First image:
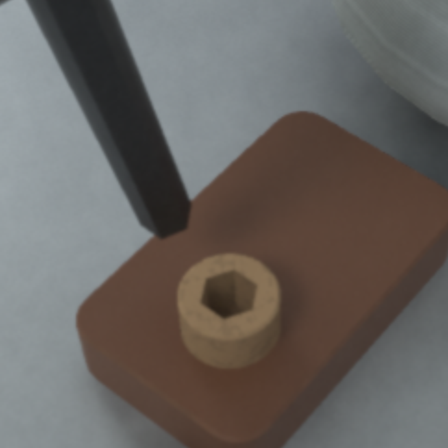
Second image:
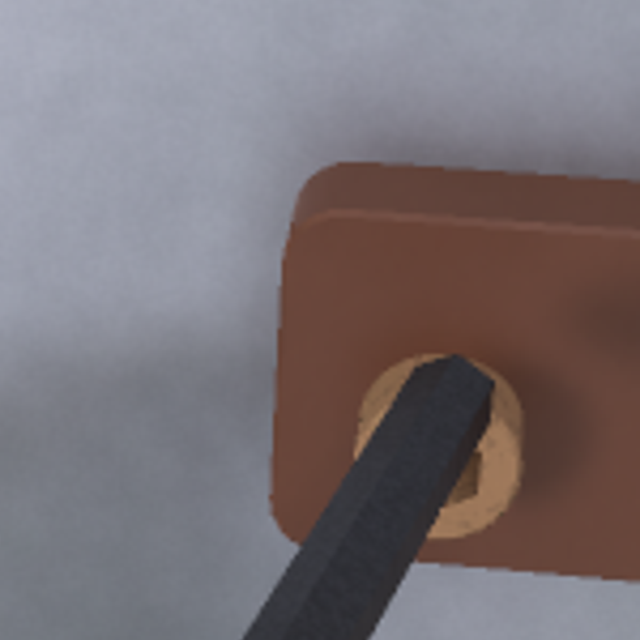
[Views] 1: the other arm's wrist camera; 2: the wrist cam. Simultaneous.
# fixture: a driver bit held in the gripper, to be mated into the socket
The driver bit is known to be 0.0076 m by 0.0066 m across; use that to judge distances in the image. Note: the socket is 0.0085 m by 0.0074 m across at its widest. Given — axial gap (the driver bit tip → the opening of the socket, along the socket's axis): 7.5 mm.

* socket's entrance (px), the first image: [229, 294]
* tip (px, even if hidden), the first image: [166, 216]
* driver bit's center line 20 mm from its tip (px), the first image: [134, 144]
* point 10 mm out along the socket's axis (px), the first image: [226, 251]
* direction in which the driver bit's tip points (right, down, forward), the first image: [0.12, 0.37, 0.92]
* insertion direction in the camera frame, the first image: [0.00, 0.56, 0.83]
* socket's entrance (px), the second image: [436, 470]
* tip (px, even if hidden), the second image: [454, 391]
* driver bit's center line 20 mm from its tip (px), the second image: [381, 513]
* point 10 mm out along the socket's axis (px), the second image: [431, 528]
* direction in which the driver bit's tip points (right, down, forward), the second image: [0.39, -0.49, 0.78]
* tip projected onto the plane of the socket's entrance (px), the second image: [457, 351]
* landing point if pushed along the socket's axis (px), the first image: [170, 248]
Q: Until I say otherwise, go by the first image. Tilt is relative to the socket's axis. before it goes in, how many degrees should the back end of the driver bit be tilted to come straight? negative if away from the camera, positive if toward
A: -11°
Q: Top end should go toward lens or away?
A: away
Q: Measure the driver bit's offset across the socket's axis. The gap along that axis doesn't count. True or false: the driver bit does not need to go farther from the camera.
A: True
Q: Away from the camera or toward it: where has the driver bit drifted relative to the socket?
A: Away from it
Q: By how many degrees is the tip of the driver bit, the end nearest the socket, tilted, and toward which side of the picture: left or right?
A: 8° to the right
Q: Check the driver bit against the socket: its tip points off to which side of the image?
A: Right
